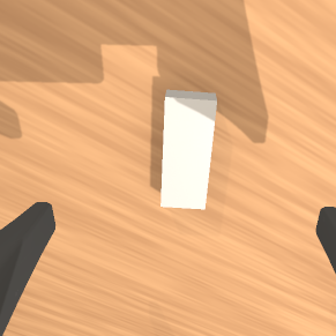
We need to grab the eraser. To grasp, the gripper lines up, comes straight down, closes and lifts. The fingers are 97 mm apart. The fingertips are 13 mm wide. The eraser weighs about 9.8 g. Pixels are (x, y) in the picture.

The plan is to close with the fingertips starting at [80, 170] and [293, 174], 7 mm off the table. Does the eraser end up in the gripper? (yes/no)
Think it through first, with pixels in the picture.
Way in: clear.
The fingers overlap it by 4 mm from their tips.
Width at the pads: 20 mm
Once gripped, the pads press on it head-on.
Weight: about 9.8 g
Center of mass: [186, 152], 10 mm horizontally from the middle of where it's gripped
The pads can hold that.
Answer: yes
